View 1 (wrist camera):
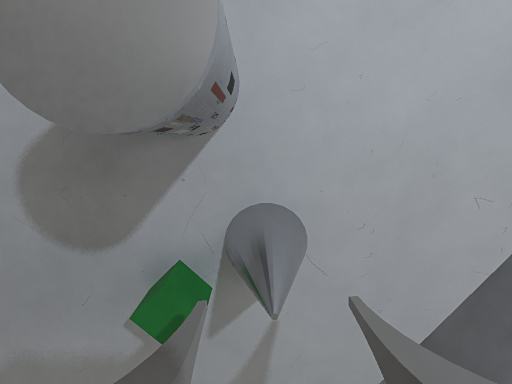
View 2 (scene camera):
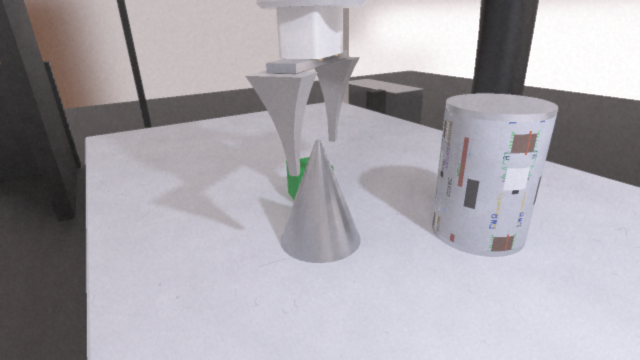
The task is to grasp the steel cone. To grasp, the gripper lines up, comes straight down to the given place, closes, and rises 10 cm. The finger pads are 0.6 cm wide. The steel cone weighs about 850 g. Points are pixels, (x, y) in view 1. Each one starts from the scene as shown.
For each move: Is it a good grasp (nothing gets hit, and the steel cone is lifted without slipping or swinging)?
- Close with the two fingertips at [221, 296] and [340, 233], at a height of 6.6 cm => No
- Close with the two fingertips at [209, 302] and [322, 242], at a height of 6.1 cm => No
